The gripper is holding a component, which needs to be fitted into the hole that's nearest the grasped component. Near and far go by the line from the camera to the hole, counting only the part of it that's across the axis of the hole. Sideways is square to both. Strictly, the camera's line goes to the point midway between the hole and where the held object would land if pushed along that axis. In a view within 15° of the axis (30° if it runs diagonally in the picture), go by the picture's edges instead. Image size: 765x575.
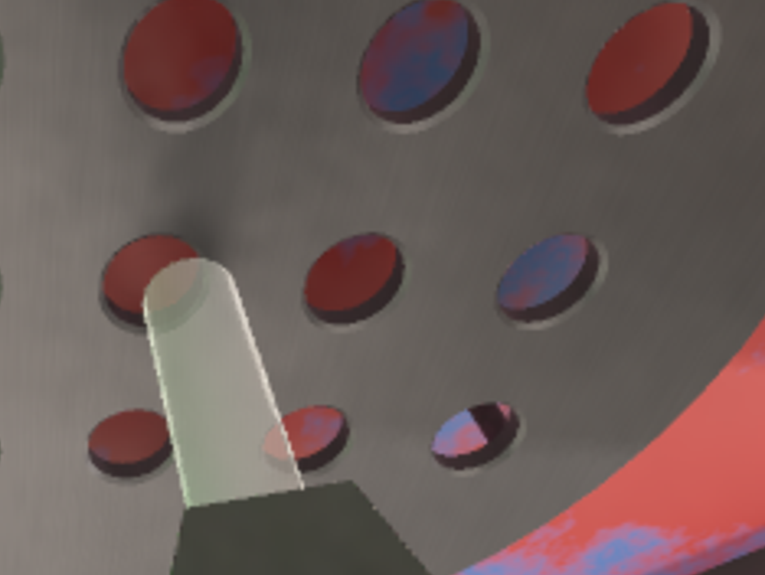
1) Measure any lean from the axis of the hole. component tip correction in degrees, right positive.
-2

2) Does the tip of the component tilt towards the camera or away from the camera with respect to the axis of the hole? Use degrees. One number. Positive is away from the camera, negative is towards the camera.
-1

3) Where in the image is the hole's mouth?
(154, 286)

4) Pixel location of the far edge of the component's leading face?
(198, 328)

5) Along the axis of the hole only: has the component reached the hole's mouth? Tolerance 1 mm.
No

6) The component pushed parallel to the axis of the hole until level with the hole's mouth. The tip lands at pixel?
(182, 280)

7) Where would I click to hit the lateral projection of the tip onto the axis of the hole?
(158, 301)
